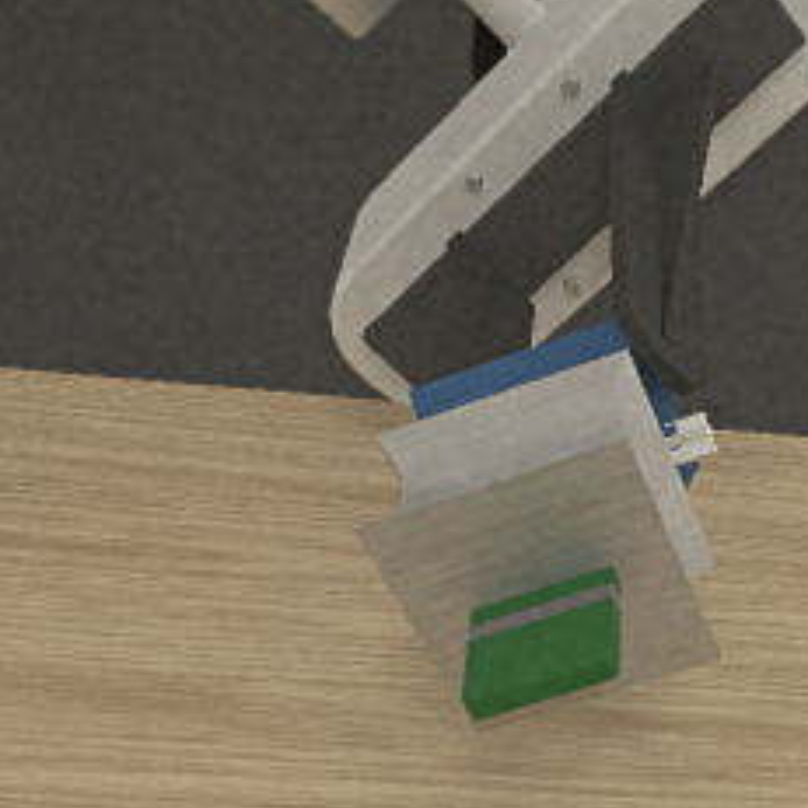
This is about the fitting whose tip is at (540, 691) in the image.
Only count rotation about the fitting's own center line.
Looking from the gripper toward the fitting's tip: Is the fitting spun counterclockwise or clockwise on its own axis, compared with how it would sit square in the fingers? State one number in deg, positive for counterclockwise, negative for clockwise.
22
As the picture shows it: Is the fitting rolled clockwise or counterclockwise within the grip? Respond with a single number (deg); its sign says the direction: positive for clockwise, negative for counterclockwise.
22
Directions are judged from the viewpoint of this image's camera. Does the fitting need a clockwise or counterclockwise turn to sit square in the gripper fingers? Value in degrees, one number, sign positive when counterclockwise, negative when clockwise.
22
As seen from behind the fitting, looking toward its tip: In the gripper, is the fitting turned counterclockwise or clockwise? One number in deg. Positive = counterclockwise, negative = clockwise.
22
